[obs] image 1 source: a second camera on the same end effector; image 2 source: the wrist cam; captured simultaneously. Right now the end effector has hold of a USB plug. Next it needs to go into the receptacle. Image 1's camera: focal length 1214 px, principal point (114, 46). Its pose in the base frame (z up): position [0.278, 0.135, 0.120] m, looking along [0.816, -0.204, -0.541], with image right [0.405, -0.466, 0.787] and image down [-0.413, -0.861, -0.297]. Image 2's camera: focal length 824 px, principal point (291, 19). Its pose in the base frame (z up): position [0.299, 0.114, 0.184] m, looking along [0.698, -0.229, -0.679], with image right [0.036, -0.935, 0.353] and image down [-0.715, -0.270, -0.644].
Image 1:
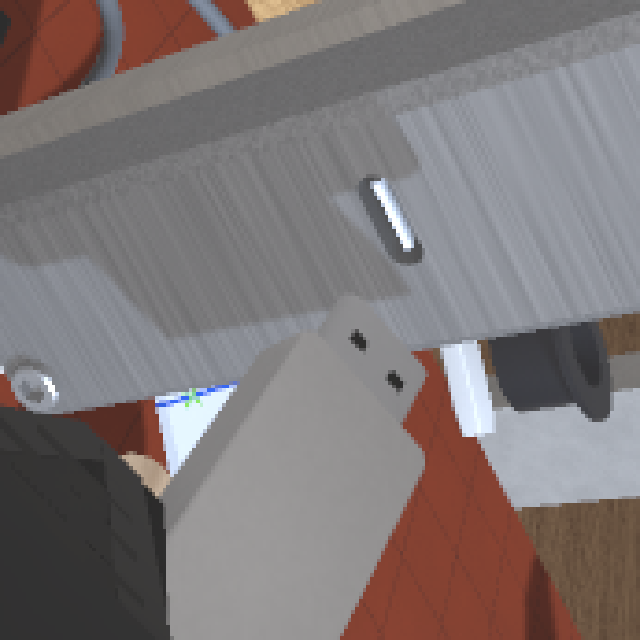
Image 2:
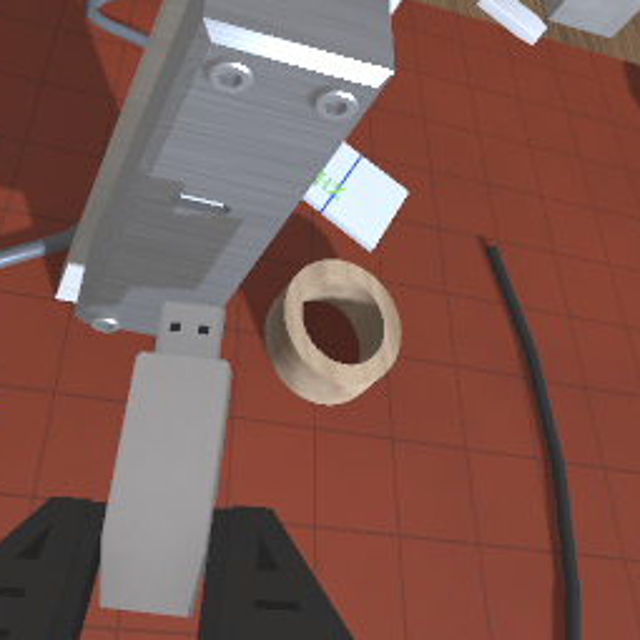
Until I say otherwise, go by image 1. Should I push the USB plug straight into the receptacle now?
No. Tilt the USB plug's rear end 7.1° to the right and 6.2° nearer to the camera, pivoting on its leading end. Twist it 18.8° clockwise, as seen from its rear end. Shift the USB plug 2.6 mm to the left and 2.4 mm further from the camera. Then push it straight in.
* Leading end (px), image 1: (382, 336)
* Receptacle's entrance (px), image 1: (390, 221)
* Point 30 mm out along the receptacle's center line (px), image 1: (286, 470)
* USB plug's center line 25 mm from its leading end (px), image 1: (217, 615)
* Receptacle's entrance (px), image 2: (201, 205)
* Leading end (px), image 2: (194, 304)
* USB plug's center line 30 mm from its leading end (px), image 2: (150, 580)
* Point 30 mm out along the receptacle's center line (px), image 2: (174, 418)
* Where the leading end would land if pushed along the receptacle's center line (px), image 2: (208, 193)
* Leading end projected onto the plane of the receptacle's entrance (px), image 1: (429, 211)
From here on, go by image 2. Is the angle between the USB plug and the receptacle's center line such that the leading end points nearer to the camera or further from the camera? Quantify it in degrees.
Nearer, 9.2°
